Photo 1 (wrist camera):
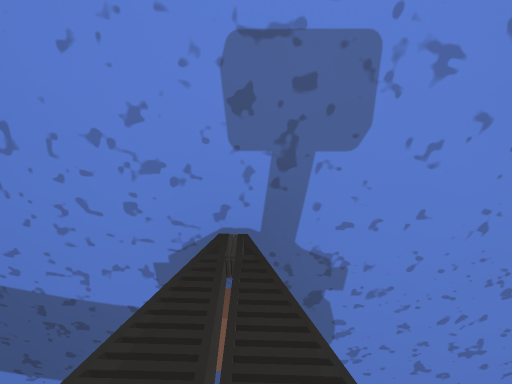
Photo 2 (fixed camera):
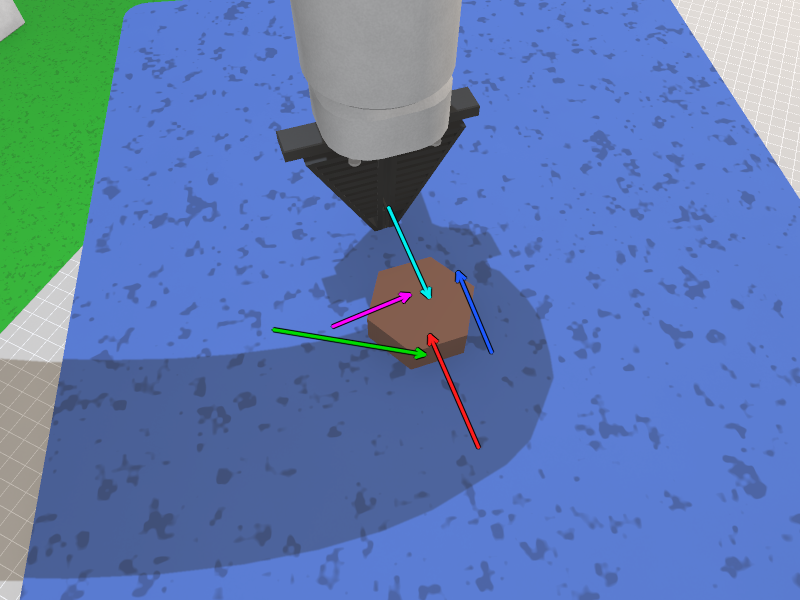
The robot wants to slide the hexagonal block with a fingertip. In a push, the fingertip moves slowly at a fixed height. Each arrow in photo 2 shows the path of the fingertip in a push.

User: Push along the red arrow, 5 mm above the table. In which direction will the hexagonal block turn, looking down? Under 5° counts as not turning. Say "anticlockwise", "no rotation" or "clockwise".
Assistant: no rotation
